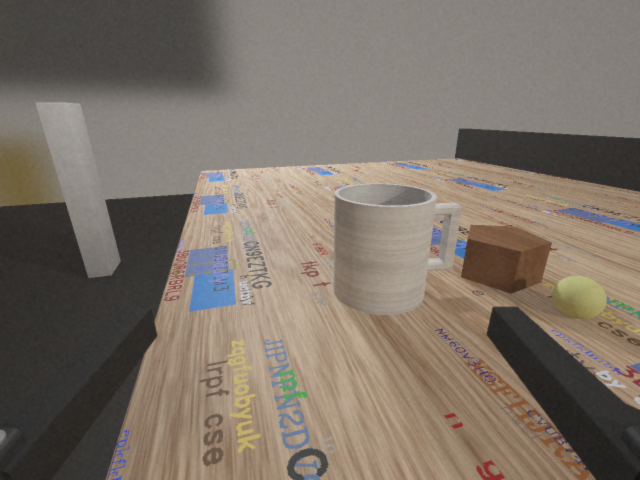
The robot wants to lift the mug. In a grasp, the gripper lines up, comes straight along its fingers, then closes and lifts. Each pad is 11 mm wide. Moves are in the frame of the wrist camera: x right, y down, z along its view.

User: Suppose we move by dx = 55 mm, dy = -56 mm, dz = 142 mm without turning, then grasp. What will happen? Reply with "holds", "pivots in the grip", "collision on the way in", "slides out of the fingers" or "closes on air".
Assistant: slides out of the fingers

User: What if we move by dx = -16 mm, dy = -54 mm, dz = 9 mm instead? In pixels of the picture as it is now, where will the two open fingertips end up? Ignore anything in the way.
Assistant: [122, 165] and [430, 164]

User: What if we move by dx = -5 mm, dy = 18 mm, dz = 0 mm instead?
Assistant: [140, 378] and [474, 377]
